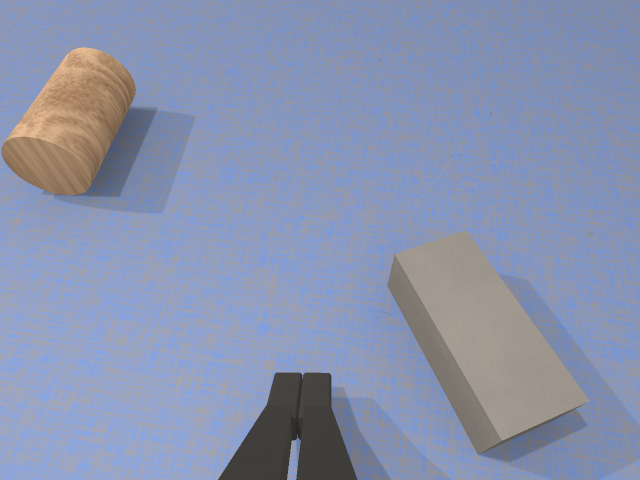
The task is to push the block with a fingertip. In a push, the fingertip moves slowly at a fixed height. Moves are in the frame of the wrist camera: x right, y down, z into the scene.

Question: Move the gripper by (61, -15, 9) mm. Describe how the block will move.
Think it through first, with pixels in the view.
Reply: The push goes from (302, 383) to (456, 339).
In the view, it goes mostly right.
The center of mass is at (471, 333).
The push's line passes through the center of mass.
Pushing right, through the center of mass, slides it with almost no turn.
Answer: It slides along with almost no turn.
